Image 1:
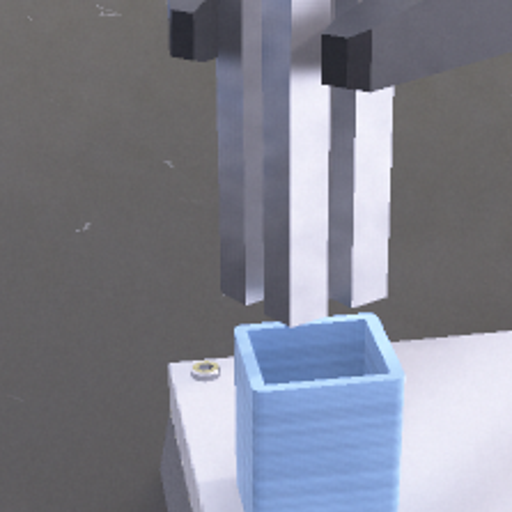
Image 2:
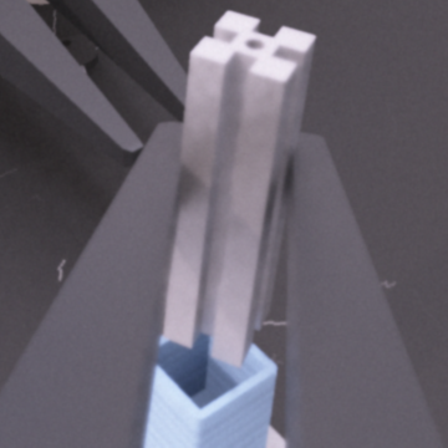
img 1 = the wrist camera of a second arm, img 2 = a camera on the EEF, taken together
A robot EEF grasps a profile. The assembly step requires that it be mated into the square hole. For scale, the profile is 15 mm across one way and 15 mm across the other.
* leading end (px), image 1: (302, 294)
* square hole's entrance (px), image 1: (316, 351)
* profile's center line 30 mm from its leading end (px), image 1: (303, 62)
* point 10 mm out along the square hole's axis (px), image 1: (317, 281)
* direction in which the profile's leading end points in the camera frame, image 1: [0.10, 0.86, 0.51]
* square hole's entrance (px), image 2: (206, 360)
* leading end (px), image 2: (217, 323)
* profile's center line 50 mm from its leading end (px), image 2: (247, 98)
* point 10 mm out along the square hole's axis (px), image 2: (209, 320)
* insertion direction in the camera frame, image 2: [-0.07, 0.89, 0.44]
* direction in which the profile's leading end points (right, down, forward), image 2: [-0.10, 0.87, 0.48]
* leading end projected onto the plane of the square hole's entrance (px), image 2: (214, 356)
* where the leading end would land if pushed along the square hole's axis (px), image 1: (302, 351)

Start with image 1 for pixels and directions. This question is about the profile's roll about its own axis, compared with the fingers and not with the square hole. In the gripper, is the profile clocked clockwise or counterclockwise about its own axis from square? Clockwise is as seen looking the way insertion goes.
clockwise

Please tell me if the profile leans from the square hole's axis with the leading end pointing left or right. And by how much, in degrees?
0°

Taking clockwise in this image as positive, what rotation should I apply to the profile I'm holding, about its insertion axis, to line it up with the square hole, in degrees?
+27°

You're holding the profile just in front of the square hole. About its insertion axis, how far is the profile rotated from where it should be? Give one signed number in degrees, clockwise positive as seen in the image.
-27°

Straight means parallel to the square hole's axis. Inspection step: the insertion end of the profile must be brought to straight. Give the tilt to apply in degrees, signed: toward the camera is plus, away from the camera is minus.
-3°

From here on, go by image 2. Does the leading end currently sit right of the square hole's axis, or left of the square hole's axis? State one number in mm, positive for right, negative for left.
1

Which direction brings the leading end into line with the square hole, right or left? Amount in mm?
left, 1 mm
